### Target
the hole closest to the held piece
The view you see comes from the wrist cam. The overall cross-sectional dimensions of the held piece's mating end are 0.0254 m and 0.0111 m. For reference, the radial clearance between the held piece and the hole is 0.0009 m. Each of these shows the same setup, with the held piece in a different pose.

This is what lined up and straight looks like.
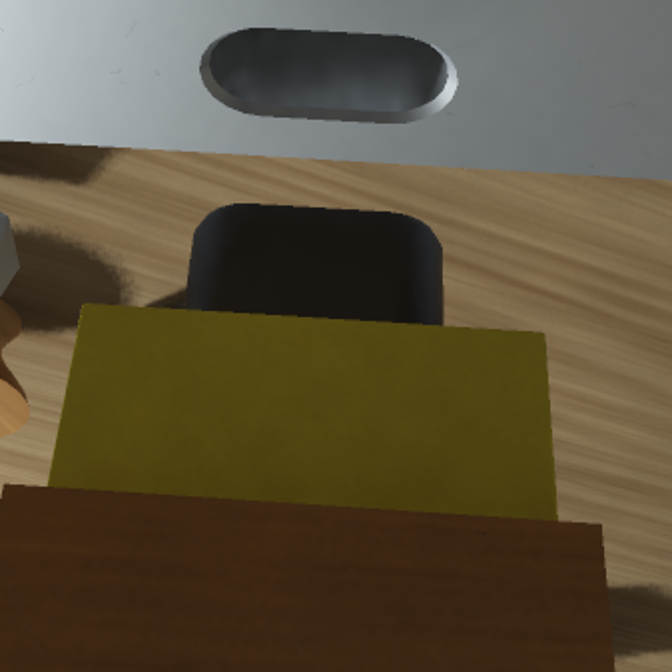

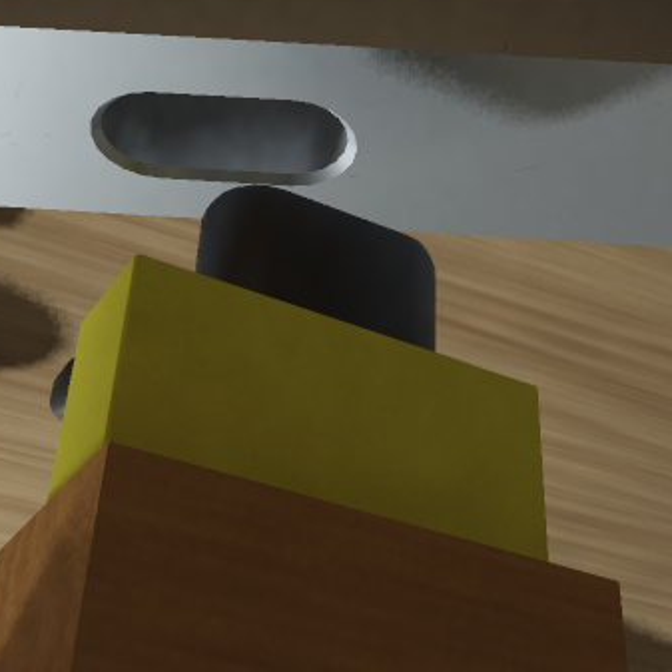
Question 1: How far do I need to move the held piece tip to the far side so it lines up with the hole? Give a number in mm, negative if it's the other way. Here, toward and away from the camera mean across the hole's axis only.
1.4
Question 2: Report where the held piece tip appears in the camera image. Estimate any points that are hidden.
(321, 238)

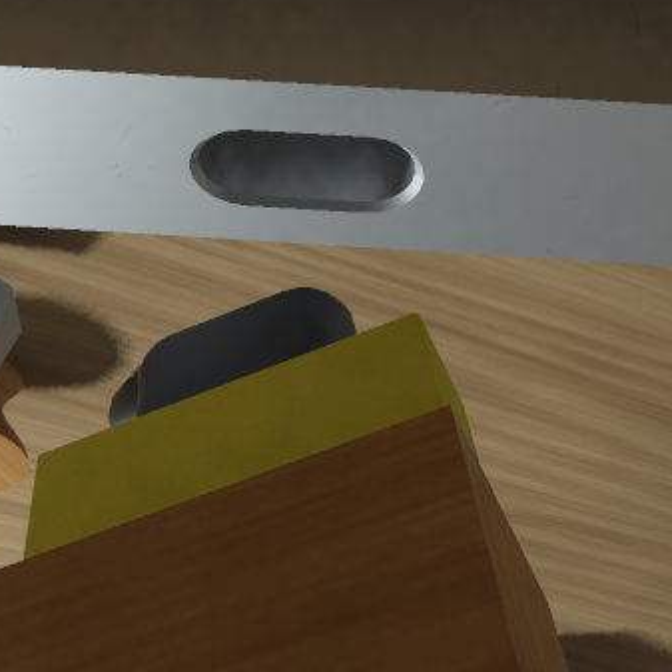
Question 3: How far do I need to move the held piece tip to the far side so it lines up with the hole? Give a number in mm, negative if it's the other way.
-1.7
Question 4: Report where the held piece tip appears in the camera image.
(245, 346)

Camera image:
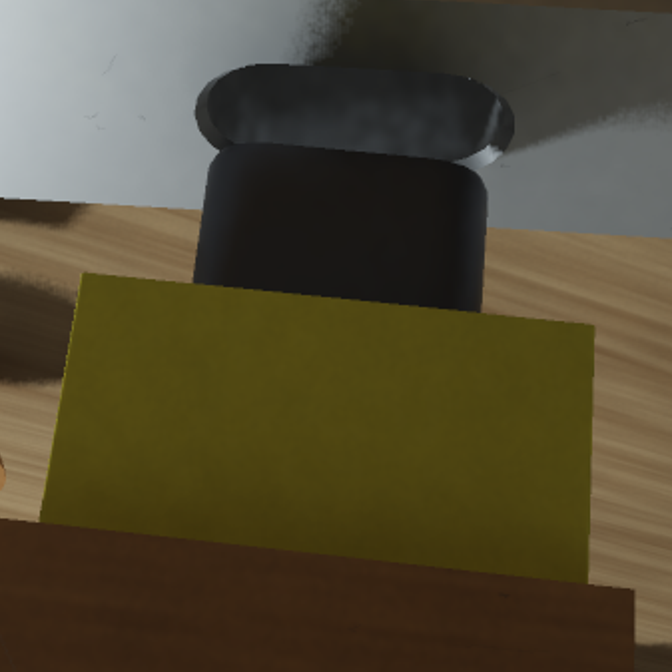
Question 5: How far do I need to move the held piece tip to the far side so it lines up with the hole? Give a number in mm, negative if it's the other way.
-2.4
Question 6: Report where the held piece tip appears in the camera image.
(348, 172)

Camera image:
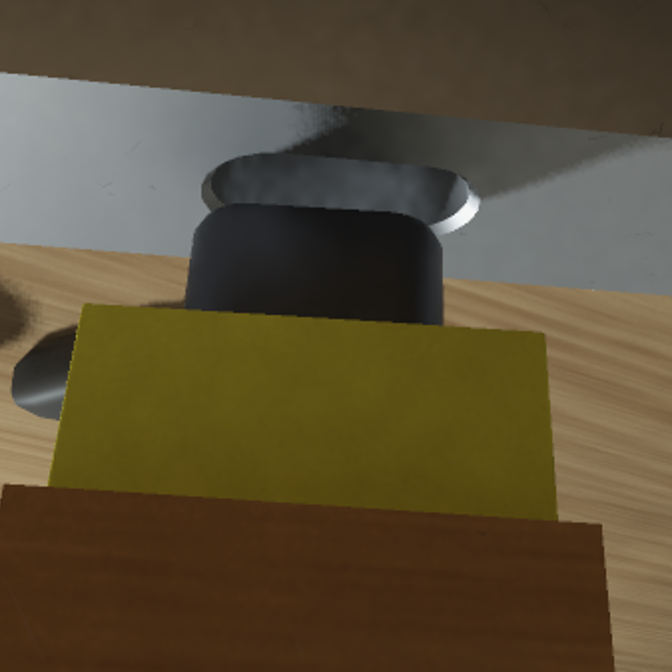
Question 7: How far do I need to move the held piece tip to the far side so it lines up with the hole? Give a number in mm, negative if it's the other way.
-0.5
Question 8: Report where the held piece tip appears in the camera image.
(317, 237)

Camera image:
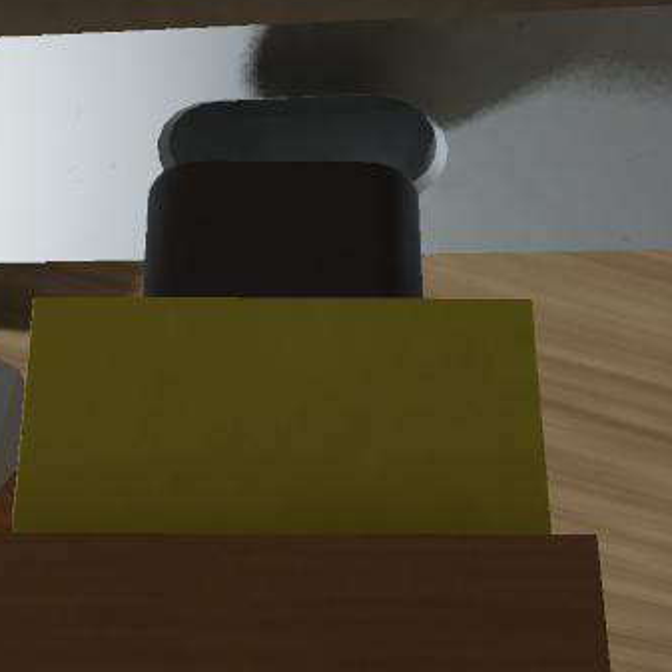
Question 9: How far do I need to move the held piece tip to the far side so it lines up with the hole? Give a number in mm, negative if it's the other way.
2.3
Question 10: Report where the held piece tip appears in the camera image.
(283, 186)

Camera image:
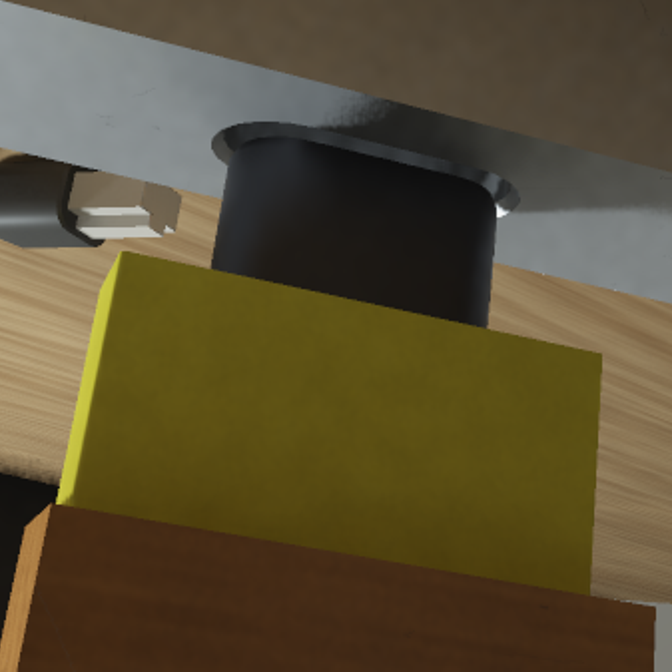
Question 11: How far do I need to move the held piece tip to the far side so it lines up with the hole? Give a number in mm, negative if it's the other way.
-0.2
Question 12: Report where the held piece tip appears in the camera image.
(365, 177)
